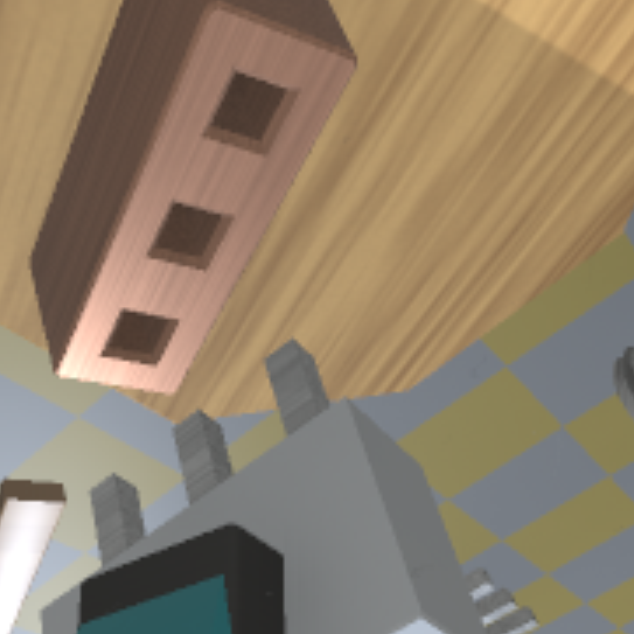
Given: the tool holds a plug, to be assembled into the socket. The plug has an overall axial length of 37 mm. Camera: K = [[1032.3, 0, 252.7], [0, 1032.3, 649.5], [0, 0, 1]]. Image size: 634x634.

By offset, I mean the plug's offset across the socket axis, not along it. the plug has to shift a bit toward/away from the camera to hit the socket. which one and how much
toward, 19.4 mm
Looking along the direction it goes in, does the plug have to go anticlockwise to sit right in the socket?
Yes
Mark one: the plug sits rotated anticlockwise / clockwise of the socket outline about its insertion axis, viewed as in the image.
clockwise
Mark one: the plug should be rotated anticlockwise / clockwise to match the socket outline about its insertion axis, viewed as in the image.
anticlockwise
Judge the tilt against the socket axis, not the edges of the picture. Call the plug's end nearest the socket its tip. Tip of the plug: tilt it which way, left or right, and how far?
2° to the left
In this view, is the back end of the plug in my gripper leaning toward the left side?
Yes
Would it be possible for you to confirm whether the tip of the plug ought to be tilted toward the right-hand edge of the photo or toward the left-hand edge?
It ought to be tilted toward the left-hand edge.
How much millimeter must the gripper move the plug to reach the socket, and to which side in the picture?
4.8 mm to the right
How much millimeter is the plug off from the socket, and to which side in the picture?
4.8 mm to the left
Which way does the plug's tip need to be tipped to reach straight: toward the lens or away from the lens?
Toward the lens, by 4°.
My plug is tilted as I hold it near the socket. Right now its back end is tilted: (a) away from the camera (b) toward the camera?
b
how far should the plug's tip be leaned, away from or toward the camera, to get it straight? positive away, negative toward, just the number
-4°
